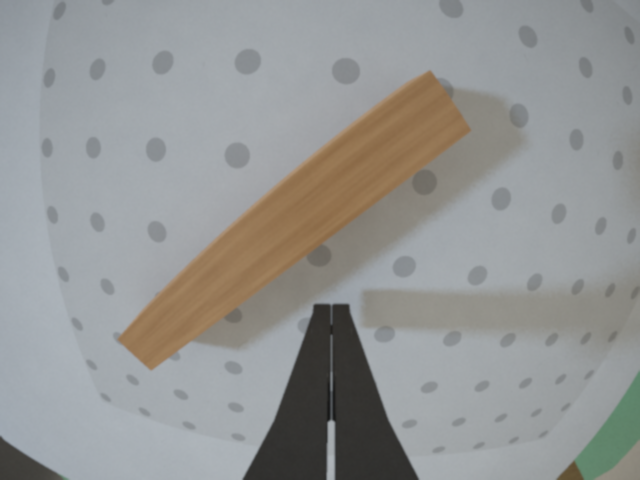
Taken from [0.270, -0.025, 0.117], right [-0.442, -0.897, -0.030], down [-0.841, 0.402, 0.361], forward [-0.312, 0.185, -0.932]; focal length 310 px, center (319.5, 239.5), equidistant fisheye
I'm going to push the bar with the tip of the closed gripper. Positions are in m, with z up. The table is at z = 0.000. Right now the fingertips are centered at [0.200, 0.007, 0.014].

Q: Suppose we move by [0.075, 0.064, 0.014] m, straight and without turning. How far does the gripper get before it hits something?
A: About 0.024 m
